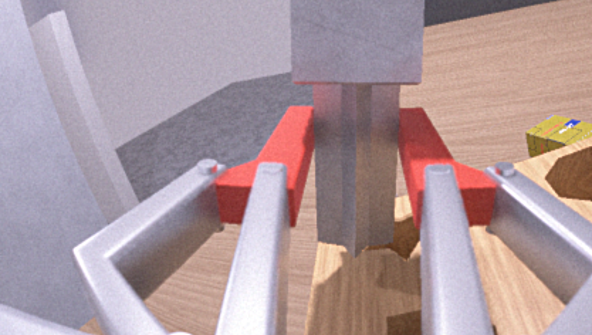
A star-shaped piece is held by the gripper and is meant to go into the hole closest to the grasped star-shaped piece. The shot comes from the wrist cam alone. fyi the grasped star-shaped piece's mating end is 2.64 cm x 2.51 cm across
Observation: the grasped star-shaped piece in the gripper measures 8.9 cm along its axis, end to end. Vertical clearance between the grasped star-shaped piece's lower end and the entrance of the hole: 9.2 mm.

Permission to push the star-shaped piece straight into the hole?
Not yet. Swing the star-shaped piece's top 17° left, pivoting on its bottom. Move the star-shaped piece 17 mm right and 8 mm away from the camera. Then guide it straight in.
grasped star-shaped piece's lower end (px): (355, 238)
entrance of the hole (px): (402, 232)
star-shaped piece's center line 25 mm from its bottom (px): (355, 177)
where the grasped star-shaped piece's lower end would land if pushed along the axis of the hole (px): (362, 257)
